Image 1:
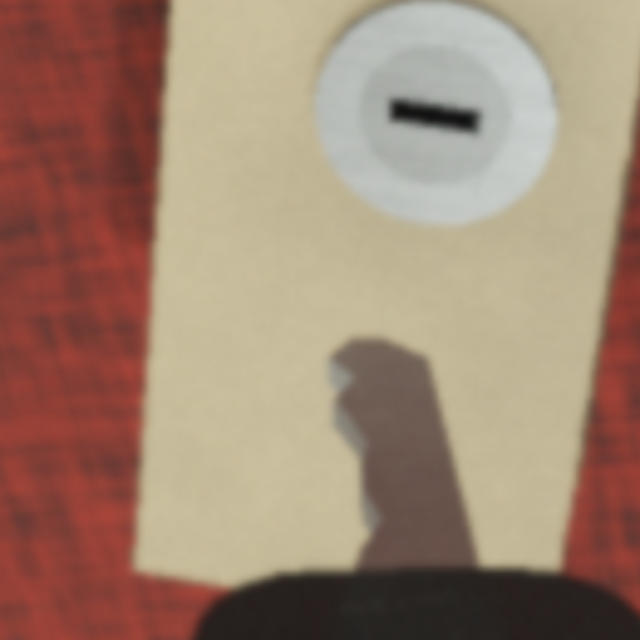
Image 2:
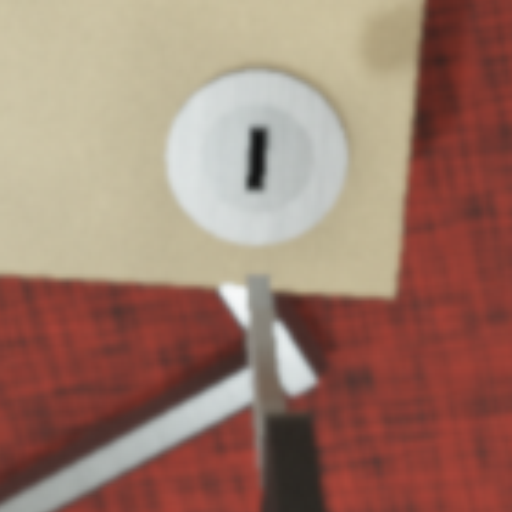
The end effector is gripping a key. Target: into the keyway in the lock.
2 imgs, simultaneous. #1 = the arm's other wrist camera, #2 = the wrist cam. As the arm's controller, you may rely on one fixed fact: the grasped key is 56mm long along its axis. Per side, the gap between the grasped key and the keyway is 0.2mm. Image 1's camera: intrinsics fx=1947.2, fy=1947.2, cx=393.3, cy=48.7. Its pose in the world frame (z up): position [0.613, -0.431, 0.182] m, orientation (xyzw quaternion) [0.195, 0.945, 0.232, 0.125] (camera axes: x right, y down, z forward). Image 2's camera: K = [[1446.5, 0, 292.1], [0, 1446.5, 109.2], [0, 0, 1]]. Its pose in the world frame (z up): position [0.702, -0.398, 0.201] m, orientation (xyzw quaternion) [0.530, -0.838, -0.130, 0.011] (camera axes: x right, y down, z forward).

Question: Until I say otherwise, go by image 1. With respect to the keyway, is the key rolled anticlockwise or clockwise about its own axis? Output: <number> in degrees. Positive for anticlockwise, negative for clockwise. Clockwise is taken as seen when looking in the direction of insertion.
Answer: 3

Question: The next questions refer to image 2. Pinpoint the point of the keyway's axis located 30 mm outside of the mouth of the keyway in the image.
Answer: (256, 237)

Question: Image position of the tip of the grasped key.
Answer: (256, 284)

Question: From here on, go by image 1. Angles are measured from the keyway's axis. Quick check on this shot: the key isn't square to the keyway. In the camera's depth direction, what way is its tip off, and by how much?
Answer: Away from the camera, 7°

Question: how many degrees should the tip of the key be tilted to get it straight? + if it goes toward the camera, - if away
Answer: +7°

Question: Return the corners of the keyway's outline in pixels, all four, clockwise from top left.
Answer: (390, 96), (482, 110), (478, 135), (387, 121)

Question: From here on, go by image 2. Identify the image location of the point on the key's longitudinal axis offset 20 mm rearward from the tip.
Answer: (271, 419)

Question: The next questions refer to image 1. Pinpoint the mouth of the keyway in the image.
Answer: (434, 115)

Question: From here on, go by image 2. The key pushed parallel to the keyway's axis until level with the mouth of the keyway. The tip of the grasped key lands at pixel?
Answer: (257, 159)

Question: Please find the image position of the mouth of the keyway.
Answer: (257, 159)

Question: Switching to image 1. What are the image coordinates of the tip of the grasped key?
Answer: (367, 351)

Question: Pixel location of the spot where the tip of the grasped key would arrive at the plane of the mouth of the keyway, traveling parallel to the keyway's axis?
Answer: (435, 114)

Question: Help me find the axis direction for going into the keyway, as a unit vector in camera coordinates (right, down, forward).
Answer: [0.13, -0.36, 0.92]

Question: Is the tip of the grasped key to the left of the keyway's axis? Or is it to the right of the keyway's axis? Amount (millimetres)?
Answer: 0 mm

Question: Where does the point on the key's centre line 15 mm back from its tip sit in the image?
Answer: (386, 456)

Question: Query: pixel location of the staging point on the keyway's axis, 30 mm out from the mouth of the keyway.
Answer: (391, 265)

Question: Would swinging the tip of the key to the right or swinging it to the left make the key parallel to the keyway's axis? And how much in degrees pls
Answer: right, 12 deg

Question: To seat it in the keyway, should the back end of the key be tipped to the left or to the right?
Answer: left

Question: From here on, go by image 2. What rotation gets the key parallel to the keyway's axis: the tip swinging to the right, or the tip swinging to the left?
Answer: right

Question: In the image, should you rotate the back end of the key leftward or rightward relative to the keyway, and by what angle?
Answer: Leftward, 4°
